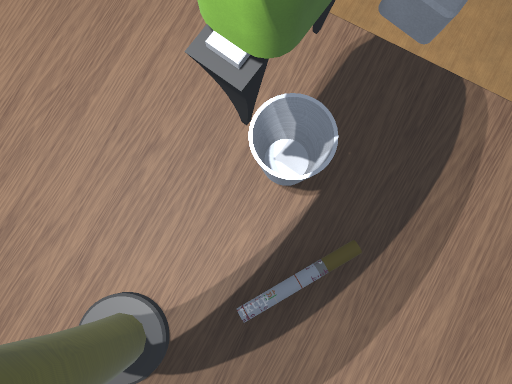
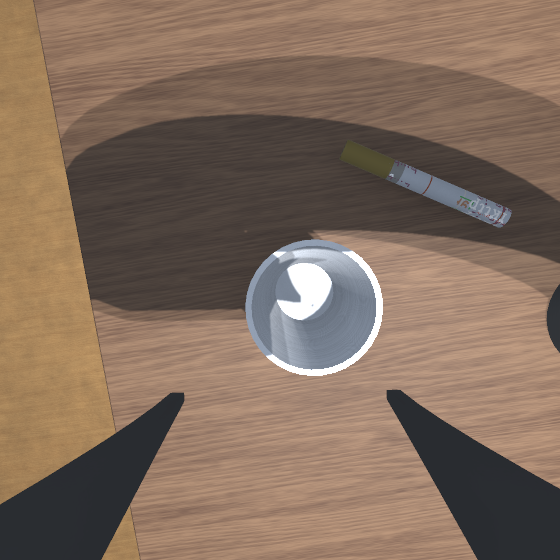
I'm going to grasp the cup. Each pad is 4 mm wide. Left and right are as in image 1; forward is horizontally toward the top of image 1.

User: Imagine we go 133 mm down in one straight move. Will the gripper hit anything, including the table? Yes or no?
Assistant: Yes
